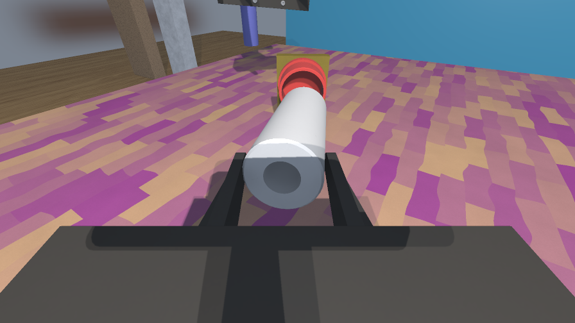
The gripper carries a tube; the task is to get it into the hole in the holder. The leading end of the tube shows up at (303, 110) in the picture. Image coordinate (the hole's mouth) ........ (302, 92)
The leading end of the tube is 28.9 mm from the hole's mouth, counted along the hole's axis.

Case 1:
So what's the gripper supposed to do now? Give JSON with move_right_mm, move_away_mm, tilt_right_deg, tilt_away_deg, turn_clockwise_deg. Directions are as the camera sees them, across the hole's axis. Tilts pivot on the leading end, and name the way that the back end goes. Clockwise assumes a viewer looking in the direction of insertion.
{"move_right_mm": 0.1, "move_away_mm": -3.7, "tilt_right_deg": 6, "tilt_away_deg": 8, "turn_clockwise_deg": 0}
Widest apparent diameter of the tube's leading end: 45 px
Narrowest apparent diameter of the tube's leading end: 44 px
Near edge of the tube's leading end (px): (302, 87)
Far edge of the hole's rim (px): (303, 112)
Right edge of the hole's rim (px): (323, 90)
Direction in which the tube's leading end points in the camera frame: [0.16, -0.49, 0.86]
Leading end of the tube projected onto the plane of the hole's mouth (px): (302, 96)
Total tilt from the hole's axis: 10 deg
